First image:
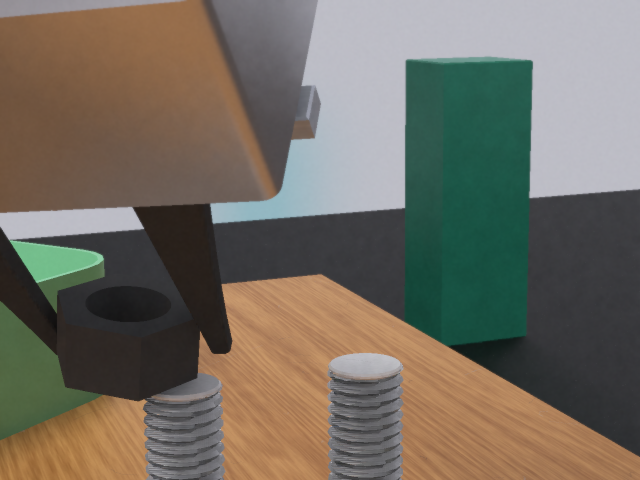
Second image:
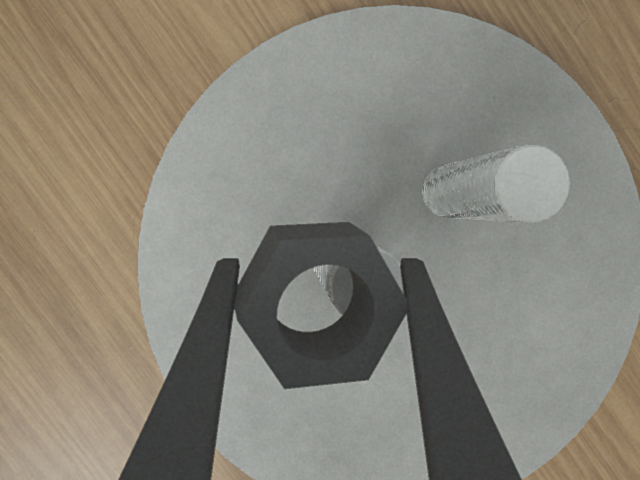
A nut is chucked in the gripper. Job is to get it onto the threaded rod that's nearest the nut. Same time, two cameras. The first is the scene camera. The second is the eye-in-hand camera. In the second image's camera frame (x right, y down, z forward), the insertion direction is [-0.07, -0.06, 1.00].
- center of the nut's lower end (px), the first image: (126,365)
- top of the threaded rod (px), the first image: (182,383)
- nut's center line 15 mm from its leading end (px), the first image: (128,310)
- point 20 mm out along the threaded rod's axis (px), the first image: (179,304)
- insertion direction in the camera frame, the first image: [0.01, 0.98, 0.20]
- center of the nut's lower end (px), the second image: (310,290)
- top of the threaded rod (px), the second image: (369,286)
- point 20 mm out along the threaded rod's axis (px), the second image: (384,300)
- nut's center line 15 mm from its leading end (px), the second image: (324,310)
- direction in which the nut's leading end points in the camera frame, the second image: [-0.21, -0.20, 0.96]
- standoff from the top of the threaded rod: 4 mm
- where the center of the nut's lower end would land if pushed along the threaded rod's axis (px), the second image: (309,287)
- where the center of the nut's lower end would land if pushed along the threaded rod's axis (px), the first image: (126,379)

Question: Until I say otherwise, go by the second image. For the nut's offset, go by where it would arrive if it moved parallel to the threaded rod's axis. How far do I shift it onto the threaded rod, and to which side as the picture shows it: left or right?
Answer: 15 mm to the right

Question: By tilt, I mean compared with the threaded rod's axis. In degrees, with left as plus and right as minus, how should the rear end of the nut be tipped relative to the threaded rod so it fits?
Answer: +8.0°

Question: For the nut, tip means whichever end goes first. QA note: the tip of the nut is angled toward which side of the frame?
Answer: Left

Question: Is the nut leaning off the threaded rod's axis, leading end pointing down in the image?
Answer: no

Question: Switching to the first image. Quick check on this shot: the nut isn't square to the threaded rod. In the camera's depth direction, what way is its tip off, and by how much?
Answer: Away from the camera, 10.8°

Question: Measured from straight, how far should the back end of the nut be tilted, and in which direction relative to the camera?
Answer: 10.8°, away from the camera
